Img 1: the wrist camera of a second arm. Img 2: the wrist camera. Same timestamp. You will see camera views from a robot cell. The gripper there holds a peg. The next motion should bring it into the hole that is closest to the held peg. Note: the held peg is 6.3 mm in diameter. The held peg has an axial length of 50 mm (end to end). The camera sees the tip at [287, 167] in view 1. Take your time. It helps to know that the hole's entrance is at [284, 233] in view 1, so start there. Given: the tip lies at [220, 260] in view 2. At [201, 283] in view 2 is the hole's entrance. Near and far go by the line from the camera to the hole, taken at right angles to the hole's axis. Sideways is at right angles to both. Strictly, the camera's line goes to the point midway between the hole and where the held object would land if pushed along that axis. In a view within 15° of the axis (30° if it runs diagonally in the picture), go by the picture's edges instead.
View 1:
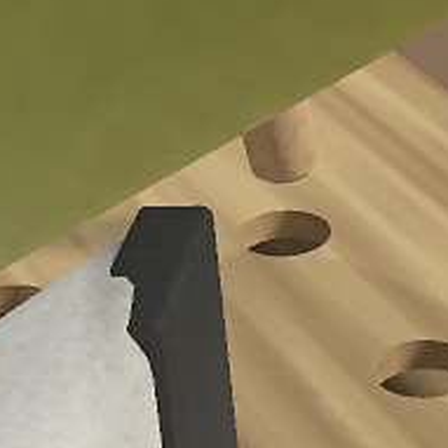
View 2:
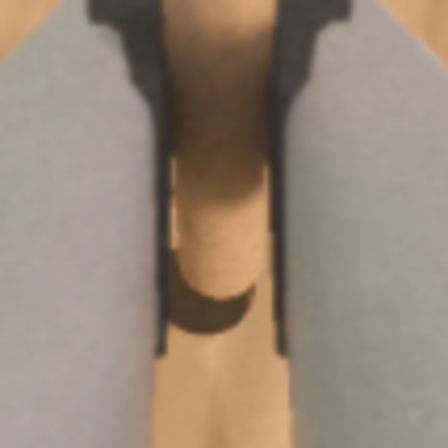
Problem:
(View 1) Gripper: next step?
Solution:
Swing the peg's top 9° right and 6° farther from the camera, pivoting on its tip. Then push it straight in.
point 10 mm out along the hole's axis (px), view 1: [278, 134]
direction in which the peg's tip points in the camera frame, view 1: [0.13, 0.79, 0.60]
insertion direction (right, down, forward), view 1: [-0.01, 0.86, 0.51]
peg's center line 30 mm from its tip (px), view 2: [219, 80]
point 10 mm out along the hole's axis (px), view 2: [225, 236]
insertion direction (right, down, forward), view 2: [-0.14, 0.46, 0.87]
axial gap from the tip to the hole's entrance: 7 mm
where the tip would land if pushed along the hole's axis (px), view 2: [204, 292]
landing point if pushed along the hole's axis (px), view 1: [290, 235]
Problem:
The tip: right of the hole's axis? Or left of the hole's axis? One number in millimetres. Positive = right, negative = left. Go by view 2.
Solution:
1
